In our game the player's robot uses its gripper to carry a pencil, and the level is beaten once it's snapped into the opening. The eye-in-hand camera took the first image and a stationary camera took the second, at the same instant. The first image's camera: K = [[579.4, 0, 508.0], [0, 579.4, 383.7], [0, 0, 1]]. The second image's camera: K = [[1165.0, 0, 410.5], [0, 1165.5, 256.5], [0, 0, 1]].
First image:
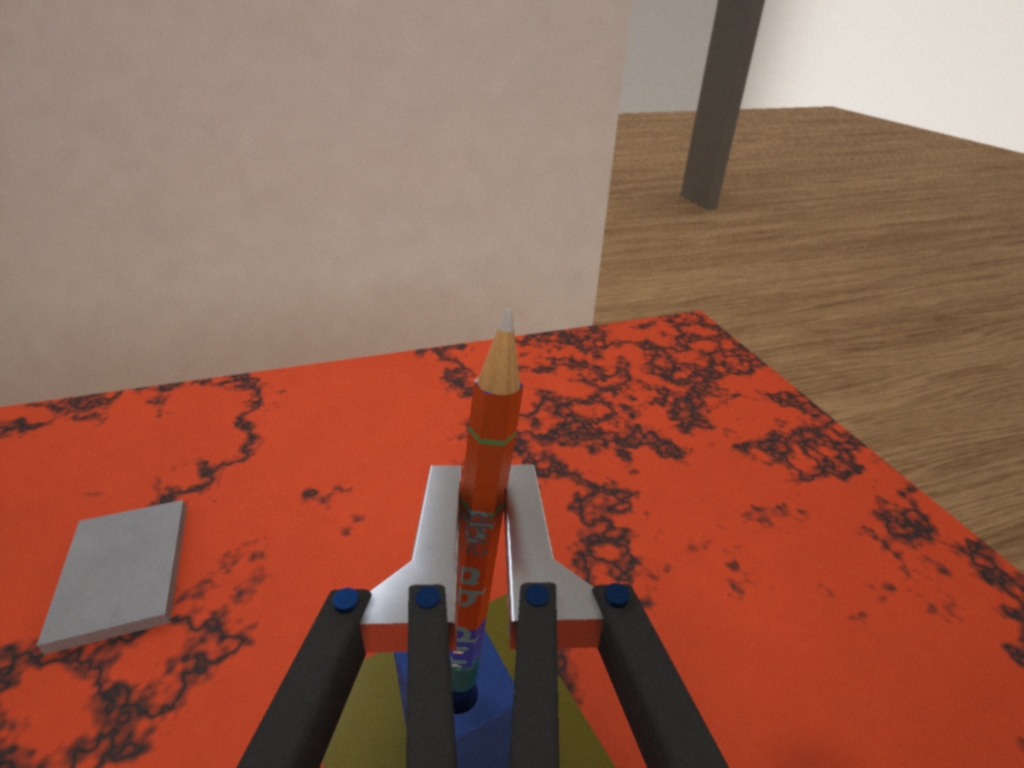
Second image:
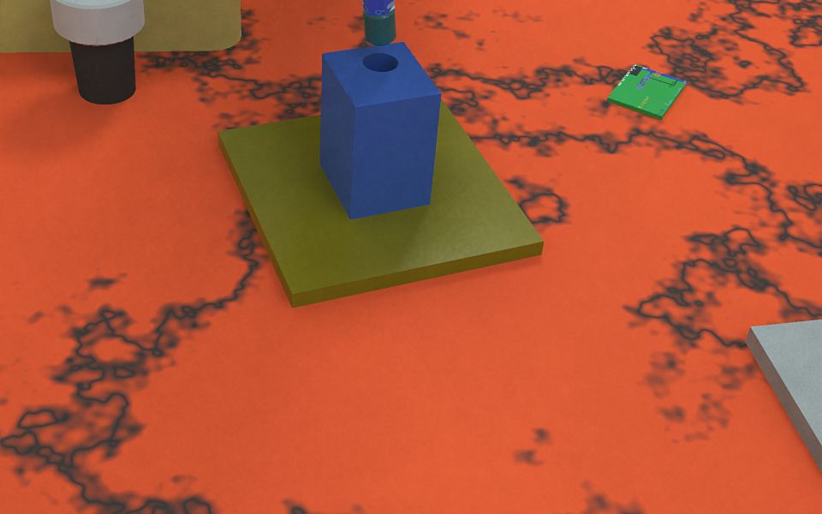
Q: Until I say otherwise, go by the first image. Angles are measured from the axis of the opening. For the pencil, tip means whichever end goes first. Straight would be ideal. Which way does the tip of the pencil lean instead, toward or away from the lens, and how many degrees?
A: Toward the lens, 4°
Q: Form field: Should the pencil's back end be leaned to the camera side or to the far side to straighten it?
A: The back end should be leaned 4° to the camera side.
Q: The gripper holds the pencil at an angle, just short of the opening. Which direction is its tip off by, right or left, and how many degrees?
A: Left, 6 degrees
